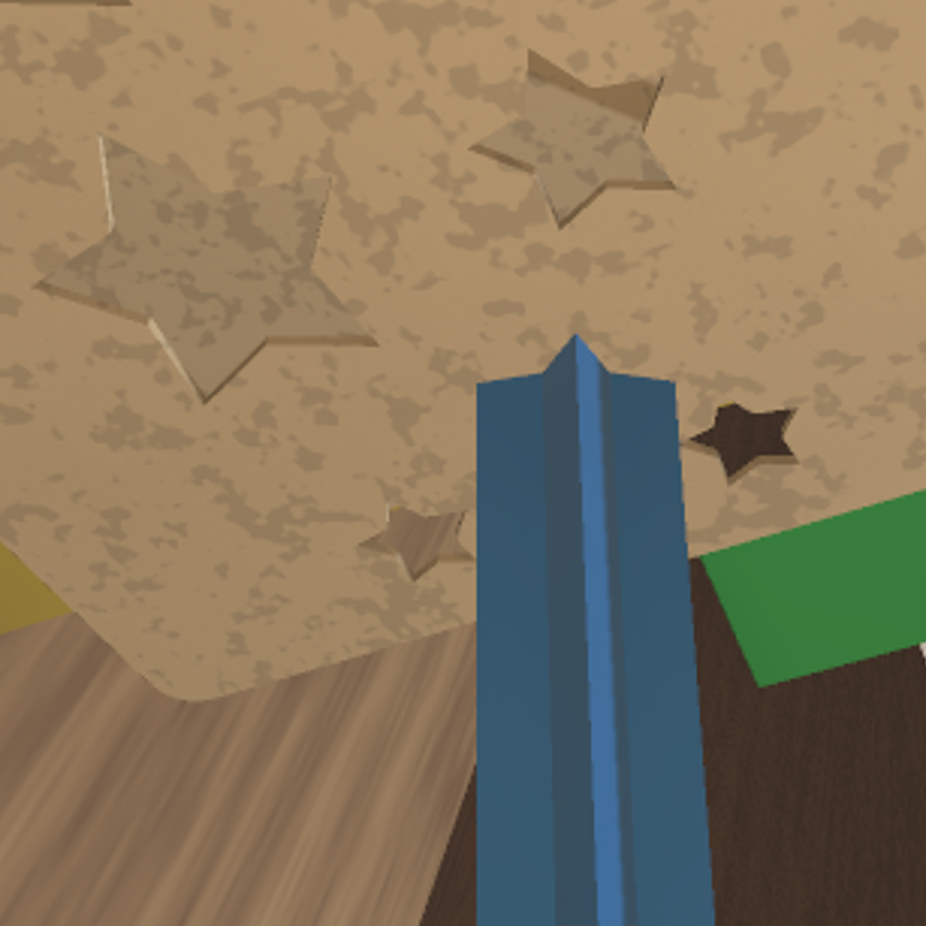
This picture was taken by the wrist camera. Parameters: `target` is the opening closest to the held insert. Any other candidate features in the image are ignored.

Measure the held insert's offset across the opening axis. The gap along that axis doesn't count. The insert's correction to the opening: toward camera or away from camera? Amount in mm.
Toward camera, 0.8 mm.
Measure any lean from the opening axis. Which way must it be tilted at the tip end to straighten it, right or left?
right
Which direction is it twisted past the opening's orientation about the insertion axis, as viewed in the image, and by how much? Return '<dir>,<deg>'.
clockwise,25
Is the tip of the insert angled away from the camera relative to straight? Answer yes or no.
no
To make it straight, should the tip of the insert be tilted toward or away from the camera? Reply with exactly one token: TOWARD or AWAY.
AWAY
